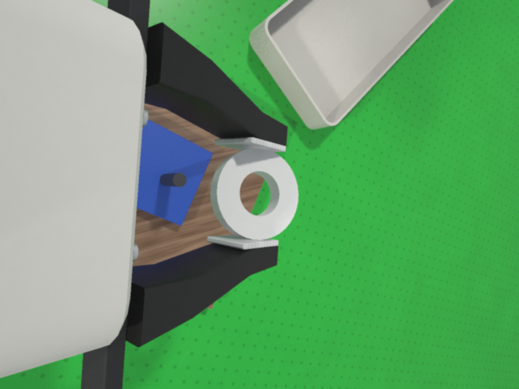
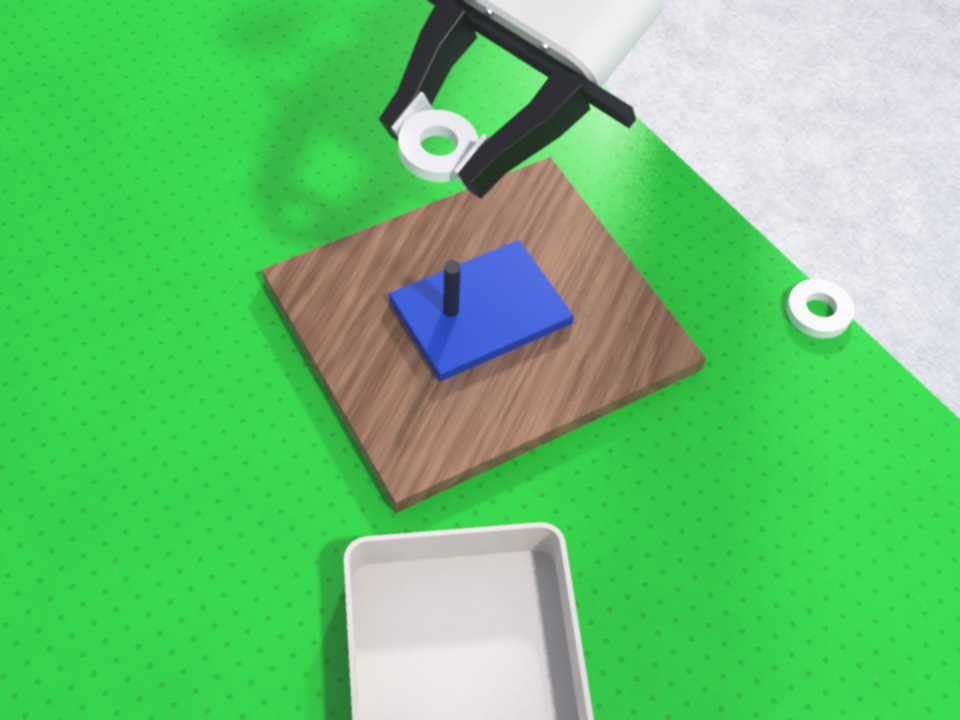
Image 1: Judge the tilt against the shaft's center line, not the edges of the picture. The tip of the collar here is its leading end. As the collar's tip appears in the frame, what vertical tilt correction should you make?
Tip tilted up
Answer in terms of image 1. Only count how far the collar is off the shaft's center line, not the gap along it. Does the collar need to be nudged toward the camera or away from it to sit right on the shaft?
Toward it
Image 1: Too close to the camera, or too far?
Too far.
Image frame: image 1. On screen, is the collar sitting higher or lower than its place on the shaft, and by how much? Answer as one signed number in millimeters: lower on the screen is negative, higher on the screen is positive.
-5.7 mm
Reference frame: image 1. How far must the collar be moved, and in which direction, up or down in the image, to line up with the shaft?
5.7 mm up
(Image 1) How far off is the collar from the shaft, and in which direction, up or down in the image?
5.7 mm down
